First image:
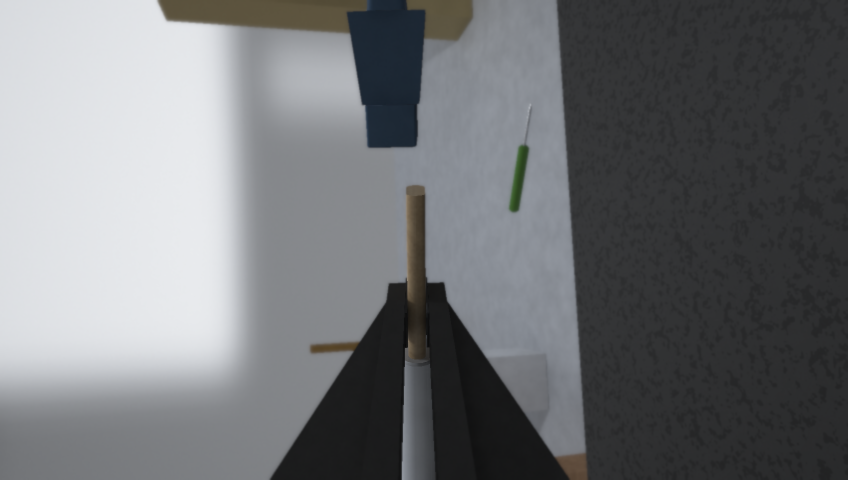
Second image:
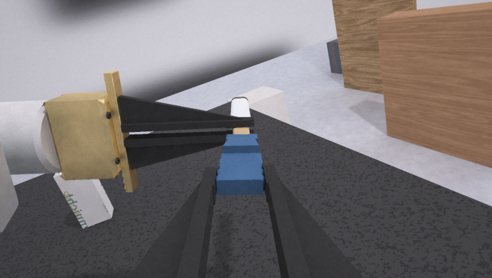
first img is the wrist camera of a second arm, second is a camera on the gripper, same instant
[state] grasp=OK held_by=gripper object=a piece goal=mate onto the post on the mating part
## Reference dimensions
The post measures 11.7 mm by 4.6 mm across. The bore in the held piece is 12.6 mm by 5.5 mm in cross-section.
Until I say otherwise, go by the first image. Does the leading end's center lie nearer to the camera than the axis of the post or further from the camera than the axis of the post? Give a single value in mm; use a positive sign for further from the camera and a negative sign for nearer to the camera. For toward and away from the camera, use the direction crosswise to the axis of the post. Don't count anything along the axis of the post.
0.3

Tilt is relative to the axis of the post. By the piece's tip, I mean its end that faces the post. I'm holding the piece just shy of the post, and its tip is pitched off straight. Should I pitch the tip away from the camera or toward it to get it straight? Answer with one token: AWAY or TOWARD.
TOWARD

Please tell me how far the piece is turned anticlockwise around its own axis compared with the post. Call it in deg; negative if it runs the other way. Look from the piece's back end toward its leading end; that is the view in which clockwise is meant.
-1.4

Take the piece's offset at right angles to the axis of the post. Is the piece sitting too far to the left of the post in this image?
Yes

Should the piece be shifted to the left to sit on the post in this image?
No

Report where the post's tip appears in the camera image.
(415, 190)

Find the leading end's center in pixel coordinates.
(394, 140)

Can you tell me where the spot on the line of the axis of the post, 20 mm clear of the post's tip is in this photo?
(414, 104)

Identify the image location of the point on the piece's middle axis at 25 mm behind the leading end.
(389, 26)

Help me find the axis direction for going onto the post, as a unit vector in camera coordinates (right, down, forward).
[0.01, 0.95, 0.31]

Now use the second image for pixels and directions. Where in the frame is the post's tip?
(241, 143)

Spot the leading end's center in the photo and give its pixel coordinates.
(242, 142)

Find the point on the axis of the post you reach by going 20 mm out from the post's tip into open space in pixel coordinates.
(242, 155)

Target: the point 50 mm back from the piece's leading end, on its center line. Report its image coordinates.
(240, 178)

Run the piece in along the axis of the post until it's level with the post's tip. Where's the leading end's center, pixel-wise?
(241, 136)

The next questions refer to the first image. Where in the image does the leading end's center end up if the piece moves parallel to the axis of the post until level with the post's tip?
(395, 190)
